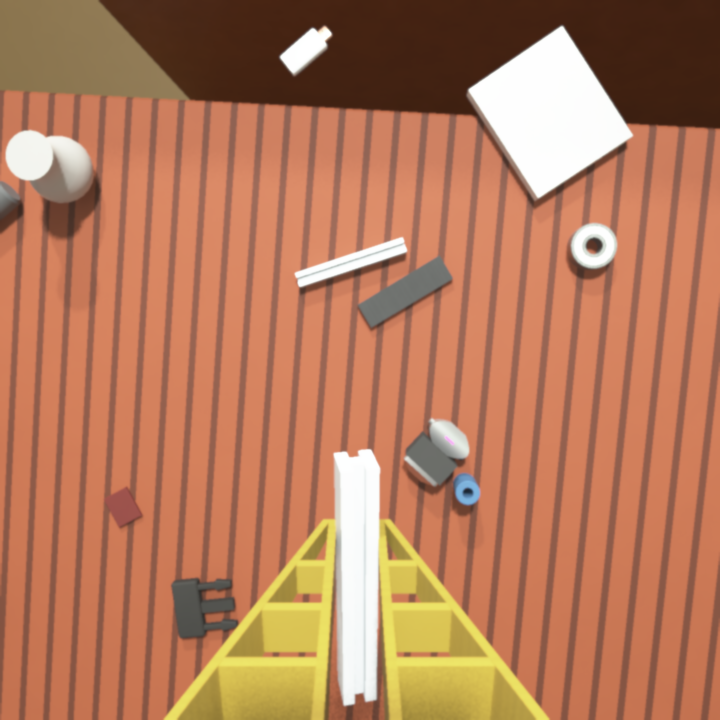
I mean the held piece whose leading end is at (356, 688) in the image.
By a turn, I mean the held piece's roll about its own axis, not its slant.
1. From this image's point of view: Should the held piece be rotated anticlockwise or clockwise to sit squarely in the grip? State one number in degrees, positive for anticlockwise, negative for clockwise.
-12
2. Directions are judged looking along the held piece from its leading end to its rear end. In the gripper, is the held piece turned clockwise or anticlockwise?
Clockwise
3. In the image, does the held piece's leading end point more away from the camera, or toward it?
Away
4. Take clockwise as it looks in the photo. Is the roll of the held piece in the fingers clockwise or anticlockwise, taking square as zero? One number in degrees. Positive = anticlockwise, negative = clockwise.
12
